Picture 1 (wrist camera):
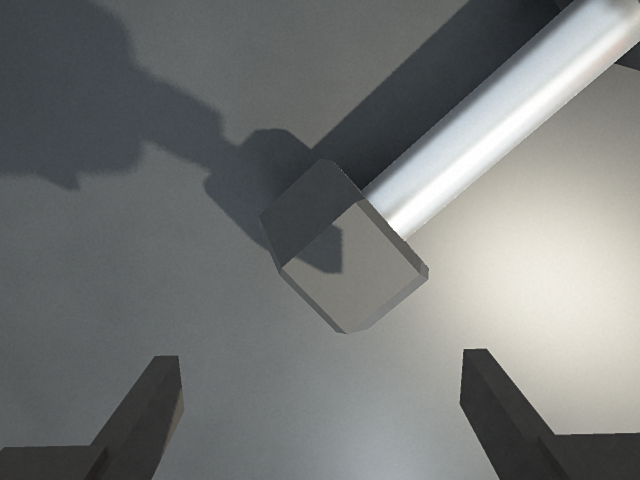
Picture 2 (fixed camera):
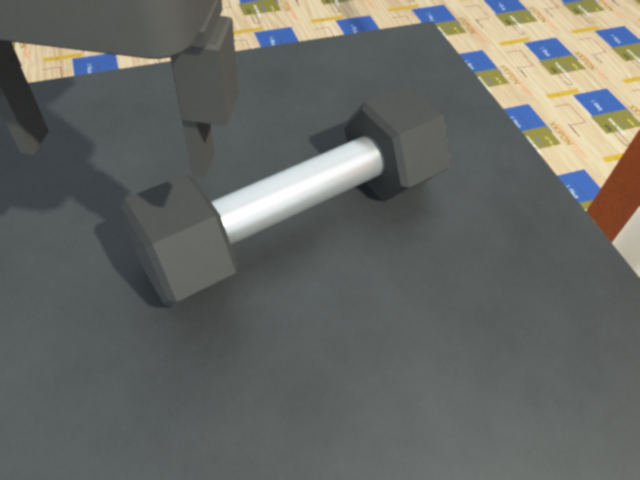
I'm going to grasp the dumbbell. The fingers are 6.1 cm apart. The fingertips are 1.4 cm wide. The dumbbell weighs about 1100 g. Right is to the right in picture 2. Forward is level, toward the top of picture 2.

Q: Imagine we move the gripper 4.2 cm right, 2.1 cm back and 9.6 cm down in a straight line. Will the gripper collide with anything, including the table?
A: Yes.
